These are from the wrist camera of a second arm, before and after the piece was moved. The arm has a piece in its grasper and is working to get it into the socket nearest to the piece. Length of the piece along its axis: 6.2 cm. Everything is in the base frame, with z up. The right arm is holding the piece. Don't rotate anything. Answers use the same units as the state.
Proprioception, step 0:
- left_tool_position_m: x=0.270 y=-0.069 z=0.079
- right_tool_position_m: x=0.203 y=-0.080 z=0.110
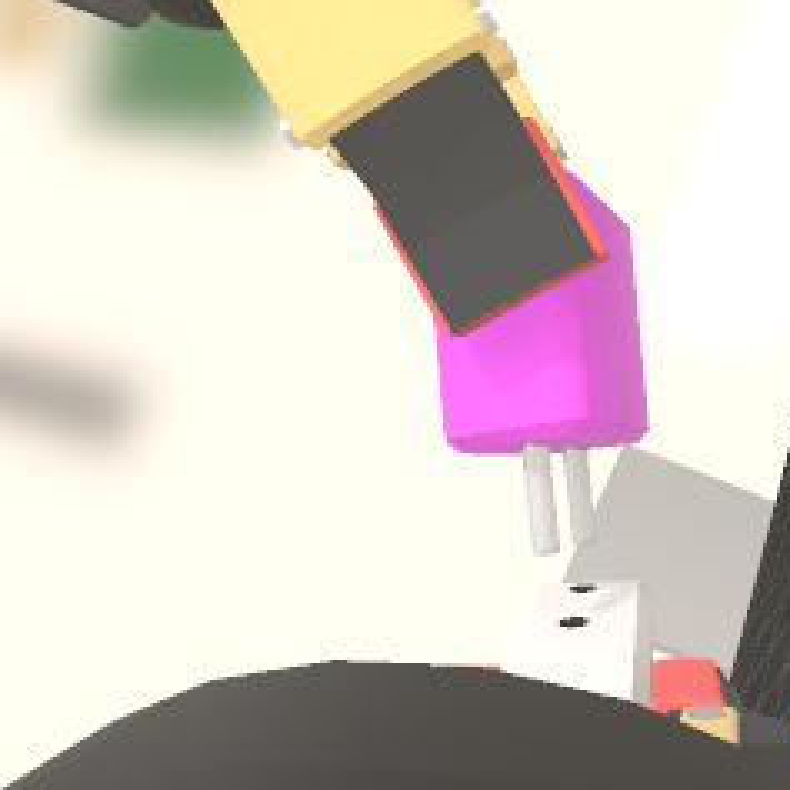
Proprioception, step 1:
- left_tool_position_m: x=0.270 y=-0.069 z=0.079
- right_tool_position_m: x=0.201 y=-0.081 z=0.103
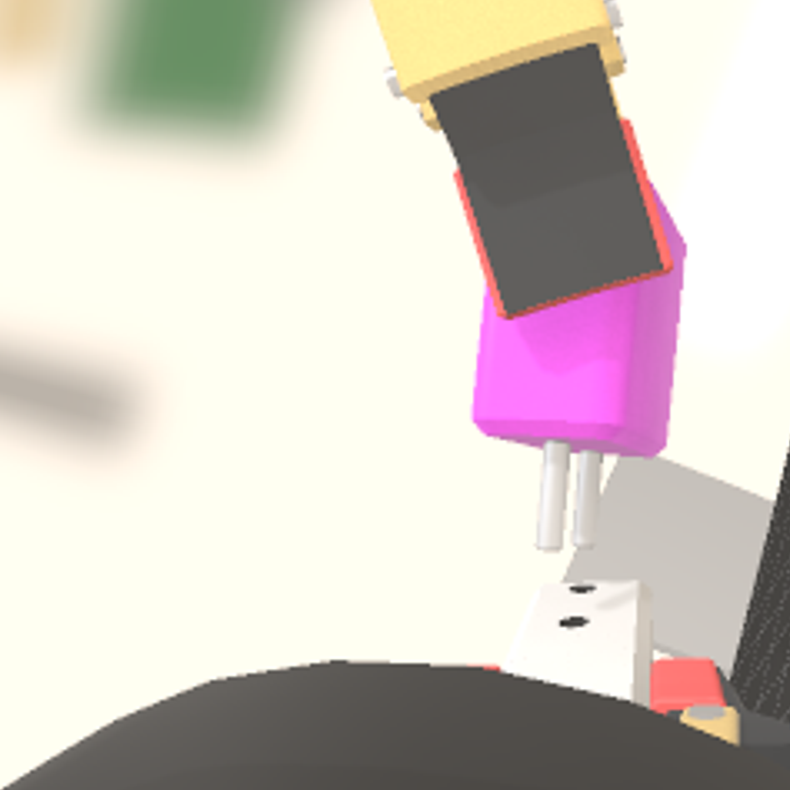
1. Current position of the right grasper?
x=0.201 y=-0.081 z=0.103

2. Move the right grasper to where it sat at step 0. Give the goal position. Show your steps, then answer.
Now at x=0.201 y=-0.081 z=0.103
Move by x=0.002 y=0.001 z=0.007
x: 0.201 + 0.002 = 0.203
y: -0.081 + 0.001 = -0.080
z: 0.103 + 0.007 = 0.110
Final answer: x=0.203 y=-0.080 z=0.110
